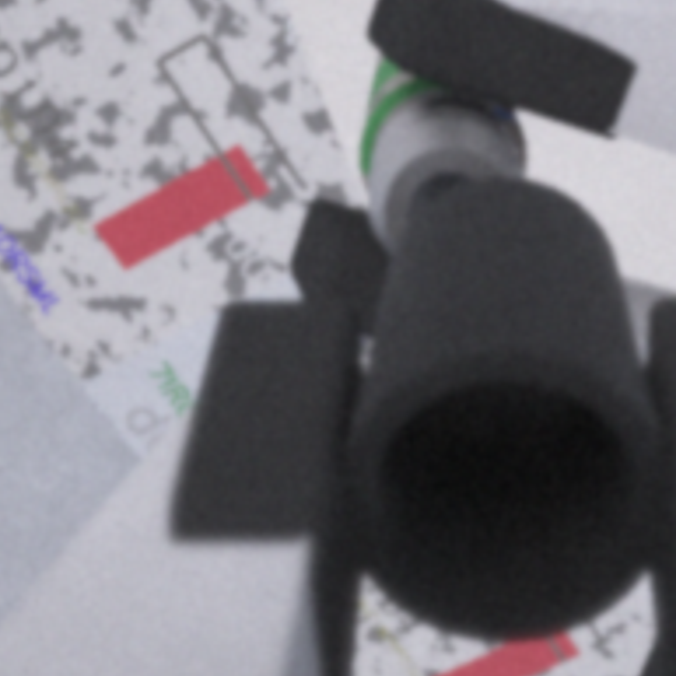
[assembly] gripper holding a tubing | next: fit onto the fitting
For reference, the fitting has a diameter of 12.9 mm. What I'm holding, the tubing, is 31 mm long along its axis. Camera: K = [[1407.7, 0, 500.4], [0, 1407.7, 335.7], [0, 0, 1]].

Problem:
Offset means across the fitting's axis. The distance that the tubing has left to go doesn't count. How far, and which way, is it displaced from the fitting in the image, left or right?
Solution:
3.5 mm right
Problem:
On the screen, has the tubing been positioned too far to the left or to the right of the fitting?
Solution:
It has been positioned too far to the right.
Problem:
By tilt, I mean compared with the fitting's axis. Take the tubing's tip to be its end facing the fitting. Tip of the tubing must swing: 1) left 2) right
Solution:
1
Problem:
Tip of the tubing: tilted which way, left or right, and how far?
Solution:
3° to the right
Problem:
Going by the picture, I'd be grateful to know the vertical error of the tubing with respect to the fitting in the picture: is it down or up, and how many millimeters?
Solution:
Down, 3.1 mm
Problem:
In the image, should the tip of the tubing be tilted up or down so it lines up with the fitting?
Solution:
down
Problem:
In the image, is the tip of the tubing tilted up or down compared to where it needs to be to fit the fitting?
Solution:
up
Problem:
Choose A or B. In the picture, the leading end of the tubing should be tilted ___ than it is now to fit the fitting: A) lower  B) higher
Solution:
A
